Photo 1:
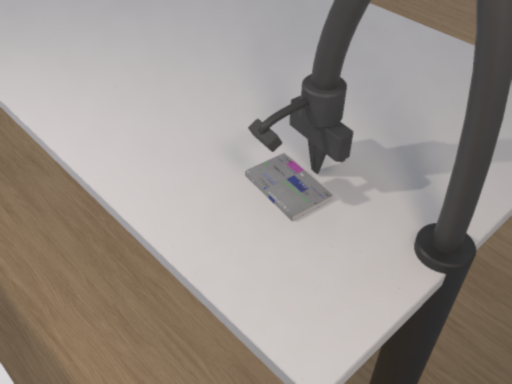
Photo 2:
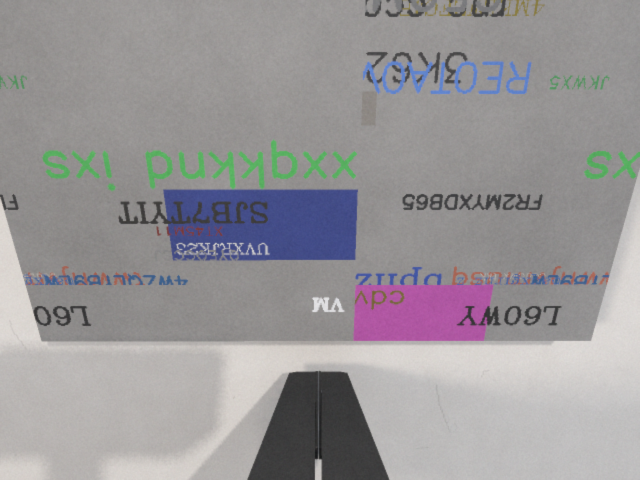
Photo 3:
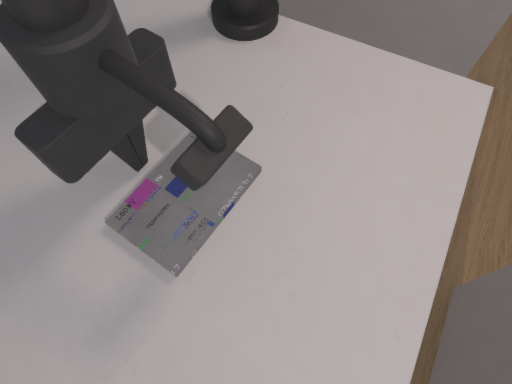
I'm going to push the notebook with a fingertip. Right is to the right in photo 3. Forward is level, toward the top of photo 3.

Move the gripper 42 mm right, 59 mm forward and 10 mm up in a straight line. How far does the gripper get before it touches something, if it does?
All the way
